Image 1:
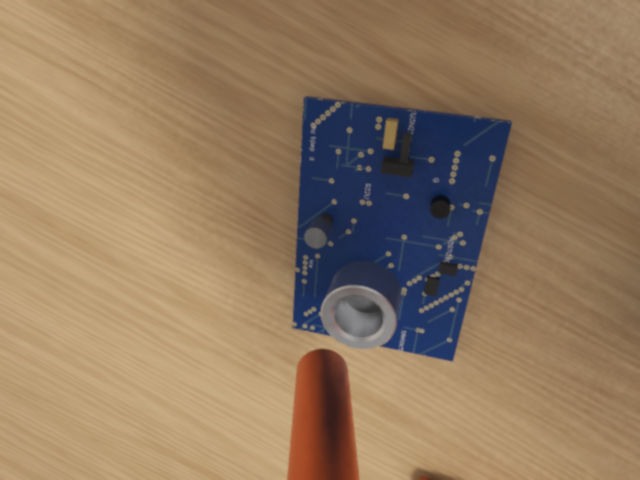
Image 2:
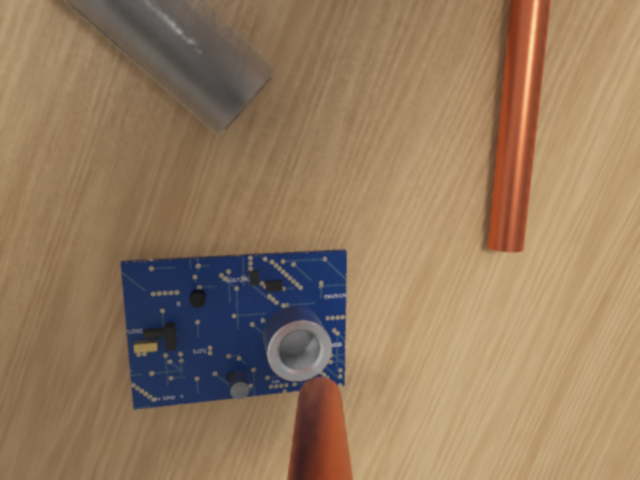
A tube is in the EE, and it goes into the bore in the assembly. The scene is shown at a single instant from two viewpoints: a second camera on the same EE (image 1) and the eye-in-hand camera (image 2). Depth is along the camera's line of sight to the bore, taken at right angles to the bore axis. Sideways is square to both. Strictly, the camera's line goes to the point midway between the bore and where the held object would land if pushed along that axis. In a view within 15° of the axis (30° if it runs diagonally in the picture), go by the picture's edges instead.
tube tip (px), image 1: (322, 372)
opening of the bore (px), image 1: (357, 319)
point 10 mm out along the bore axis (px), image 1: (351, 341)
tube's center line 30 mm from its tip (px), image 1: (323, 455)
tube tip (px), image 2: (320, 398)
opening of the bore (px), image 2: (300, 351)
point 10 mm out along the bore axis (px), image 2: (306, 365)
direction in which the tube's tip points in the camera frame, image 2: [0.00, 0.00, 1.00]
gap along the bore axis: 21.7 mm
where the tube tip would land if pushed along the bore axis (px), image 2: (305, 364)
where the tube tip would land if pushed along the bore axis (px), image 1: (340, 320)
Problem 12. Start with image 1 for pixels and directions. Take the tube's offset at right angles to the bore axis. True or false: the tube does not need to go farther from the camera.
True
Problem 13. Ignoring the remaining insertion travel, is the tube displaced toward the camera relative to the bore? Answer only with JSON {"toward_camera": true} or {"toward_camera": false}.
{"toward_camera": false}
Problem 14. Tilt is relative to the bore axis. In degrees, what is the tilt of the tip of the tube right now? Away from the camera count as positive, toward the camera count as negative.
+15°
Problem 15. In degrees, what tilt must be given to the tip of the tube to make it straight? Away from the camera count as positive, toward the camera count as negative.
-15°
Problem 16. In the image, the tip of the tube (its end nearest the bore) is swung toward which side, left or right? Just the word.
left
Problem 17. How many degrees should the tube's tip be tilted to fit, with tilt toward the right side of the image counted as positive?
11°
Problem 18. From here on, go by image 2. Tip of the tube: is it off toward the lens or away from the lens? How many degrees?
Away from the lens, 17°
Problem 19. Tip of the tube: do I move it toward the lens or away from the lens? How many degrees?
Toward the lens, 17°
